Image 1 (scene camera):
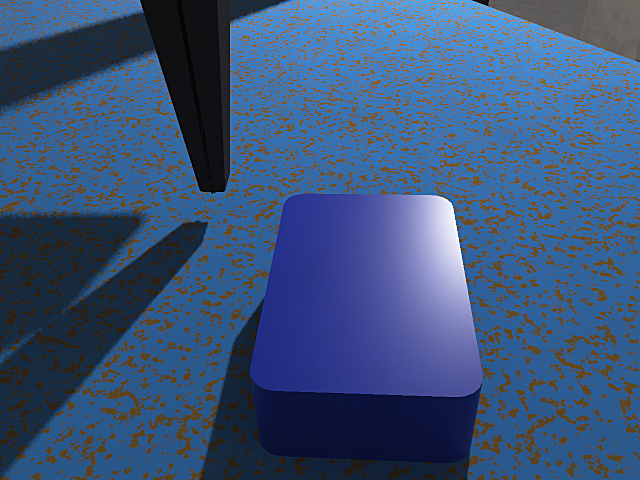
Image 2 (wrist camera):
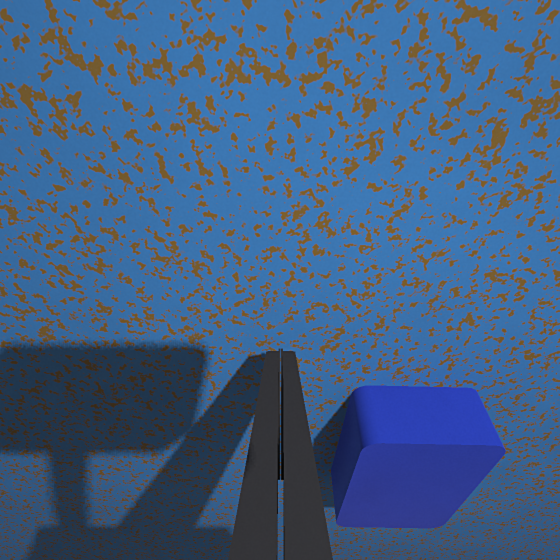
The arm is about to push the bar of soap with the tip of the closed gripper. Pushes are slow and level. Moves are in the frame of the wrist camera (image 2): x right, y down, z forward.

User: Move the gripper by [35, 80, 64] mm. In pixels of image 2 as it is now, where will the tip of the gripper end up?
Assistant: [346, 486]

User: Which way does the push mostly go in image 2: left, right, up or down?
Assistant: down

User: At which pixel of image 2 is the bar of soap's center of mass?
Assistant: [401, 464]

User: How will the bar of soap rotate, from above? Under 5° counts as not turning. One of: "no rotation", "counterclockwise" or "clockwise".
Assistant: counterclockwise
